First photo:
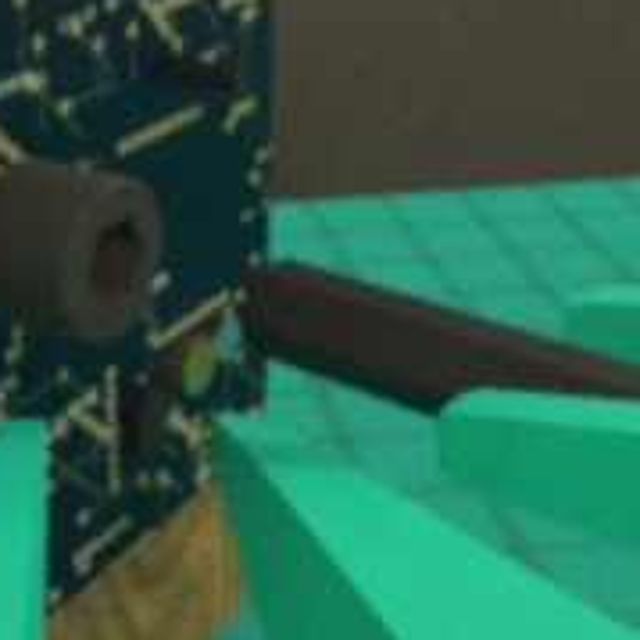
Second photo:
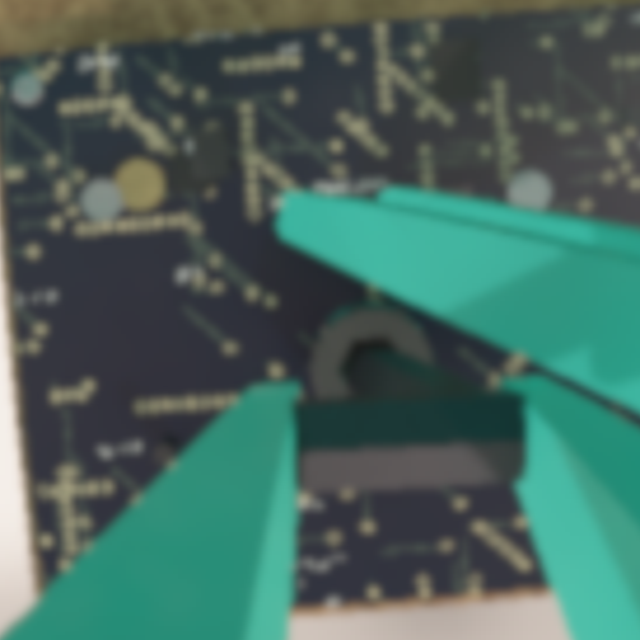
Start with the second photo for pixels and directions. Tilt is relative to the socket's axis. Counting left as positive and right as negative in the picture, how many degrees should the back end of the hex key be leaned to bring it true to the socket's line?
9°
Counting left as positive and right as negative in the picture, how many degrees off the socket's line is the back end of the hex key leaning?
-9°
